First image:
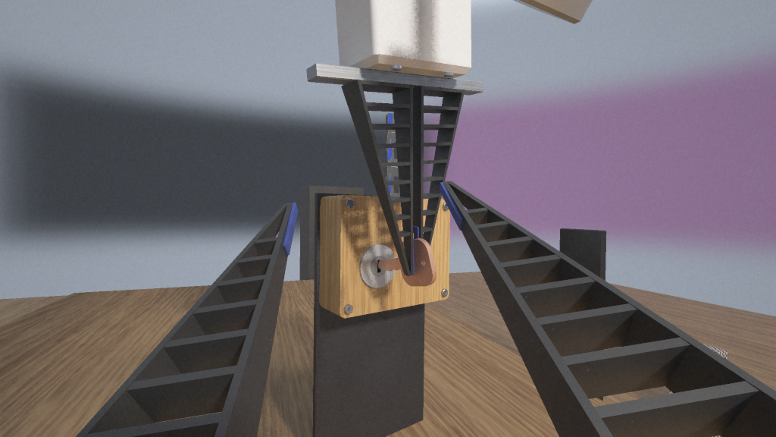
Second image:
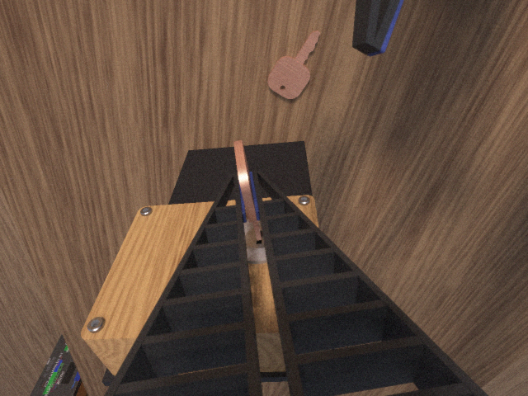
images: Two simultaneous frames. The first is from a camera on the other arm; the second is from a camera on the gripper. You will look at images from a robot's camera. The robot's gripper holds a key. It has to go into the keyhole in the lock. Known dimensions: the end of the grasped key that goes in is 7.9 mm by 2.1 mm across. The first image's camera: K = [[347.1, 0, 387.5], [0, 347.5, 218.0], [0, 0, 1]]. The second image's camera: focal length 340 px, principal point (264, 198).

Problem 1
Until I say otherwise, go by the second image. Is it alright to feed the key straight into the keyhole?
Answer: No. Swing the key's back end 2° right and 10° away from the camera, pivoting on its leading end. Turn it 8° clockwise, as seen from its back end. Then push it straight in.
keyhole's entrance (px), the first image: (379, 266)
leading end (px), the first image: (379, 266)
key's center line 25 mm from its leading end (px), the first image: (403, 263)
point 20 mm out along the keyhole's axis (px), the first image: (397, 270)
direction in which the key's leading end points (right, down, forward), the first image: [-0.59, 0.16, 0.79]
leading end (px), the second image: (259, 236)
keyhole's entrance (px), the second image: (259, 237)
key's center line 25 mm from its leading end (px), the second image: (250, 201)
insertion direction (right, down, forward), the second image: [0.10, 0.78, 0.62]
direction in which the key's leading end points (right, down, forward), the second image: [0.12, 0.65, 0.75]
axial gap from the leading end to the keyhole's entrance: 0.4 mm
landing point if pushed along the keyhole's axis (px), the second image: (259, 237)
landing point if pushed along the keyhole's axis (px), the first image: (379, 266)

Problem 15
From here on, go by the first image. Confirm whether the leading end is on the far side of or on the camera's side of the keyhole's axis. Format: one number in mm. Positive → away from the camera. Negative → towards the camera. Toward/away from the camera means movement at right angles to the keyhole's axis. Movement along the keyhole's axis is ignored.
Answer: 0.1
